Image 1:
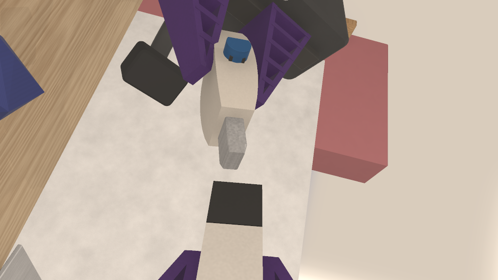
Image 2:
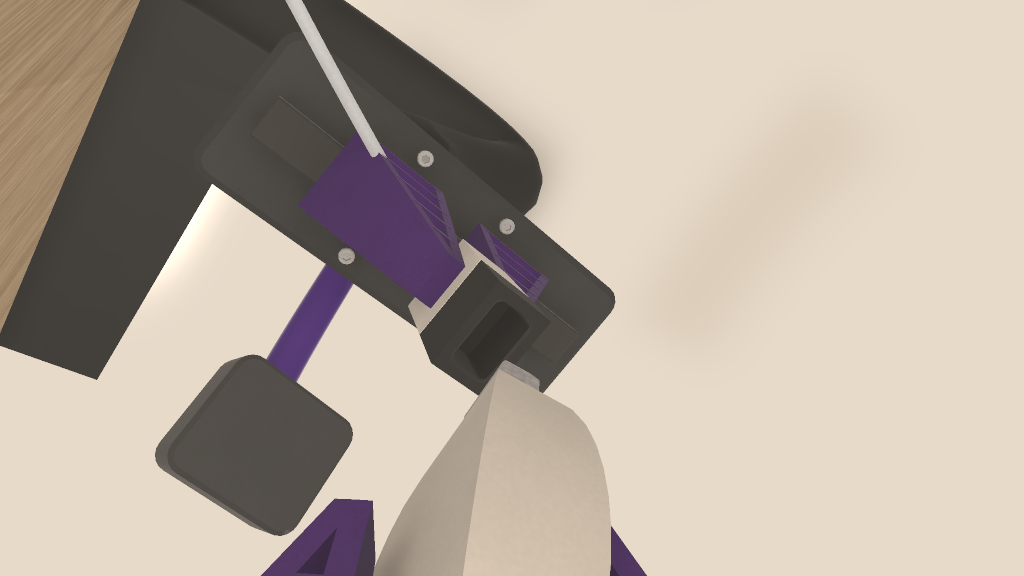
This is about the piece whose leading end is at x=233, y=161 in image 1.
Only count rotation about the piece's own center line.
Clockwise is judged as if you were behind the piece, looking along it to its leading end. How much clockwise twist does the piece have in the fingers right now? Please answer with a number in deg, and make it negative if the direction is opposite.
+26.4
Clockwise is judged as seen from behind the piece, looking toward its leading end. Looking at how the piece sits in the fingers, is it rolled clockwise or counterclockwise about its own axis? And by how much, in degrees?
26.4° clockwise
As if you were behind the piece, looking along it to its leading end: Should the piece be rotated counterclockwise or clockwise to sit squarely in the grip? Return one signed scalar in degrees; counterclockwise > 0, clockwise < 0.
+26.4
